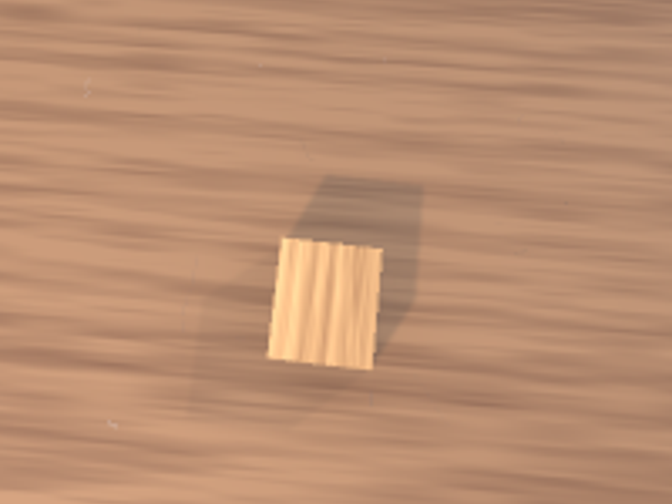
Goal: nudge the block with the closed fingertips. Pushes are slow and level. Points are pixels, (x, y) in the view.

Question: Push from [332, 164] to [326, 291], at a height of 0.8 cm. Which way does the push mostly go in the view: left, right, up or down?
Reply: down

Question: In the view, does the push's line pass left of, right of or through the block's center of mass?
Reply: Through it

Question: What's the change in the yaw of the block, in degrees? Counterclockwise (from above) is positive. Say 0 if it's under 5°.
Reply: 0
